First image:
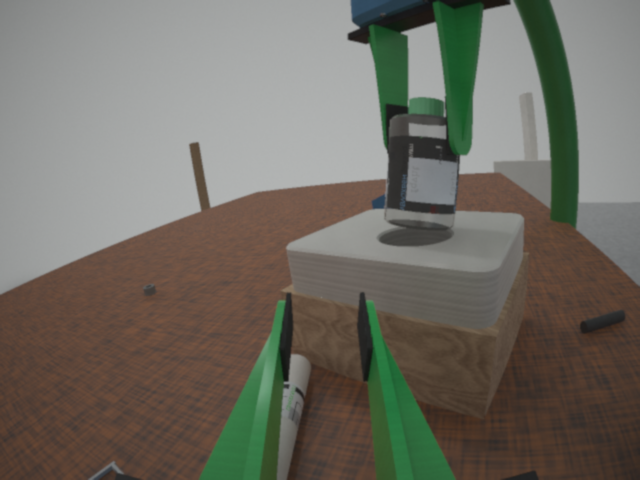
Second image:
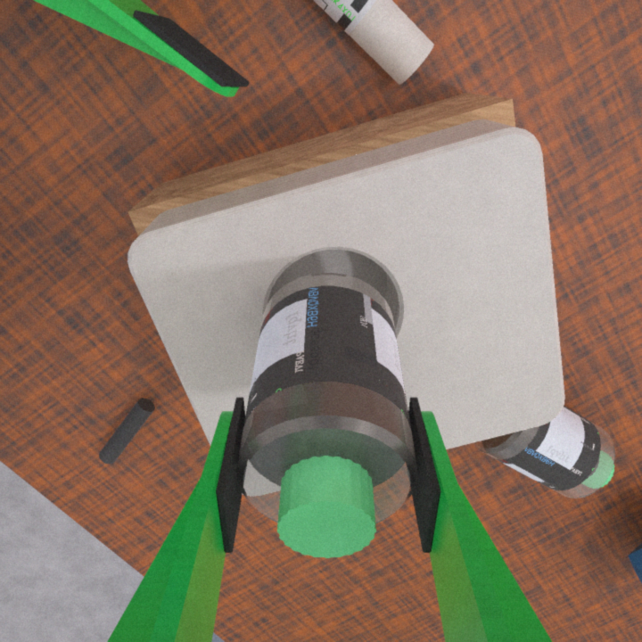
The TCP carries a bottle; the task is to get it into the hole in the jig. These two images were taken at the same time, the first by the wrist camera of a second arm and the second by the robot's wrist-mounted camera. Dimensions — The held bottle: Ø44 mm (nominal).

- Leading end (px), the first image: (418,224)
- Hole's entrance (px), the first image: (415,234)
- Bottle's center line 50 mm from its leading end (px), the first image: (424,143)
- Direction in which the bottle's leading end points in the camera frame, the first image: [-0.05, 0.97, 0.22]
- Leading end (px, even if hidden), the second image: (327,325)
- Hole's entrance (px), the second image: (333,314)
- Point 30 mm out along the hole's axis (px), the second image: (340,356)
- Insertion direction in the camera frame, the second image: [-0.05, -0.42, 0.90]
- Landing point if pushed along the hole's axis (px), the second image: (326,317)
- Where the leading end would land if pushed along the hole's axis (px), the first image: (419,234)
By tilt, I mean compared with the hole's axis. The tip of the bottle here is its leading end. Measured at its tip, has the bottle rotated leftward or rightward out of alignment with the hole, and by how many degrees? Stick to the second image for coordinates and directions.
Rightward, 5°
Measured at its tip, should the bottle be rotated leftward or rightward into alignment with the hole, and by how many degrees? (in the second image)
Leftward, 5°
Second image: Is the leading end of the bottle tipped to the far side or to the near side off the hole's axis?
Near side
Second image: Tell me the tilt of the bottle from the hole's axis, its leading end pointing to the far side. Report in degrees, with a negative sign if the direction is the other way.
-10
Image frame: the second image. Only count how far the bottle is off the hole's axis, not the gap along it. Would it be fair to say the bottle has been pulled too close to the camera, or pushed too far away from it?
pushed
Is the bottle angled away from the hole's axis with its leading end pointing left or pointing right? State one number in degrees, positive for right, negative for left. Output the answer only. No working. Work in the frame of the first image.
-10
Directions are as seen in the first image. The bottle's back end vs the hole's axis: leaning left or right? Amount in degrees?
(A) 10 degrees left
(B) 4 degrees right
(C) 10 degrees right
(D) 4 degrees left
C
